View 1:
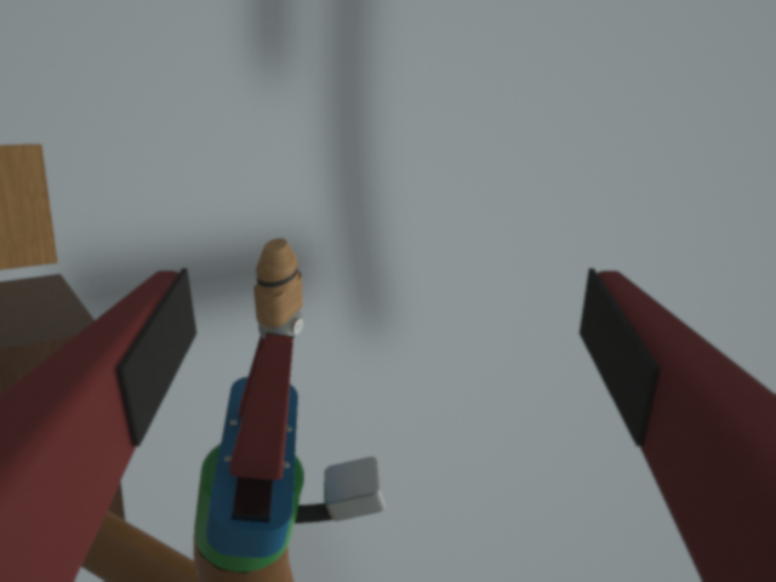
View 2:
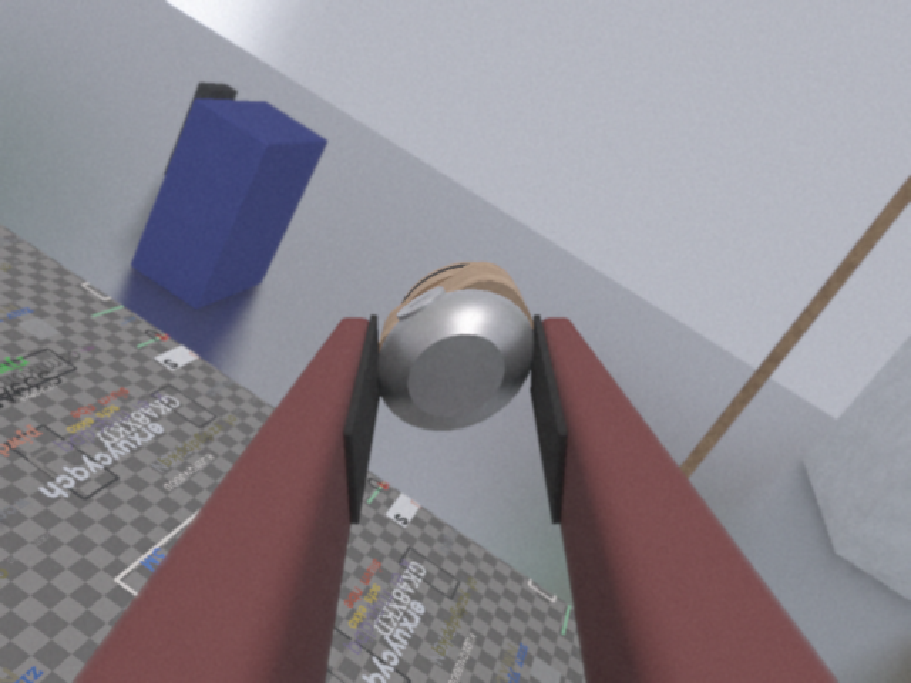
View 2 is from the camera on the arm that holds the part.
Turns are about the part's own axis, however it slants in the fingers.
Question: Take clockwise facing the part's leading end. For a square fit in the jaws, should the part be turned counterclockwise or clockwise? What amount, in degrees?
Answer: Counterclockwise, 31°
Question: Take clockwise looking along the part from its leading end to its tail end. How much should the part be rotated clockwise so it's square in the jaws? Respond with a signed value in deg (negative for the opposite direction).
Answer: -31
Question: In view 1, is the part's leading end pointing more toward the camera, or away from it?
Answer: Toward
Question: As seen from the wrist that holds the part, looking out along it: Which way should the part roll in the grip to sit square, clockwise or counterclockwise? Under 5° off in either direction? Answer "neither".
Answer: Clockwise
